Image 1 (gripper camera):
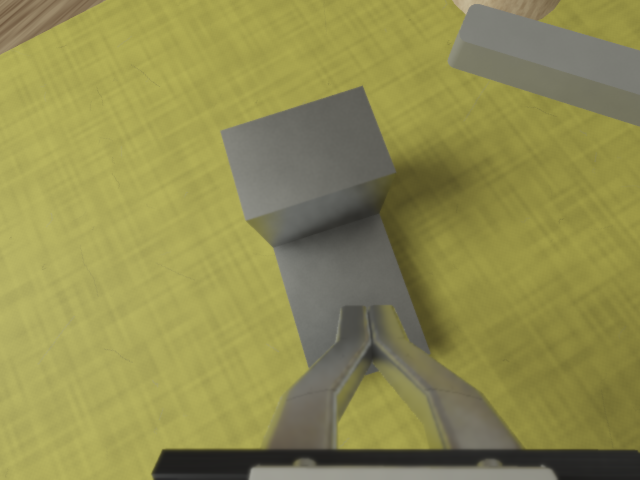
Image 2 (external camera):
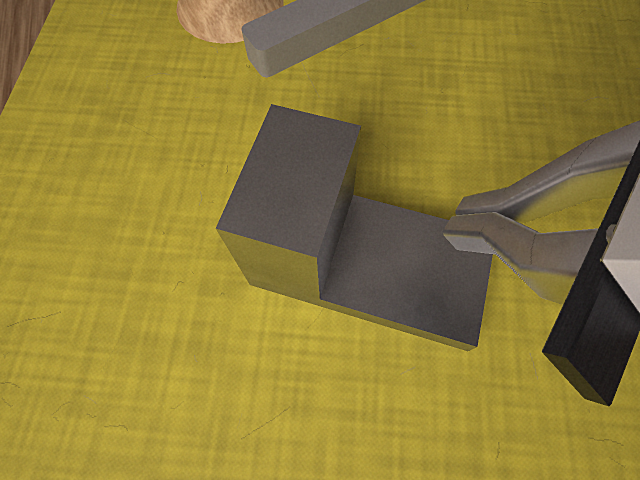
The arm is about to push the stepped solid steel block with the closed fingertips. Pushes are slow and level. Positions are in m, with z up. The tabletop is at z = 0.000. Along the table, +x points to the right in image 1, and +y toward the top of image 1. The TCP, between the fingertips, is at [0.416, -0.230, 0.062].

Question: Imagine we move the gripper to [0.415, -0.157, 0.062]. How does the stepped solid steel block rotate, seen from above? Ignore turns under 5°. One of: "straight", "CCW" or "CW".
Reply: CCW

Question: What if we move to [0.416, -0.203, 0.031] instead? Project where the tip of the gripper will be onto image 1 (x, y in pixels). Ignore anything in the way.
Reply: [360, 256]

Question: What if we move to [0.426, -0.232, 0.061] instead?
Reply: [396, 326]
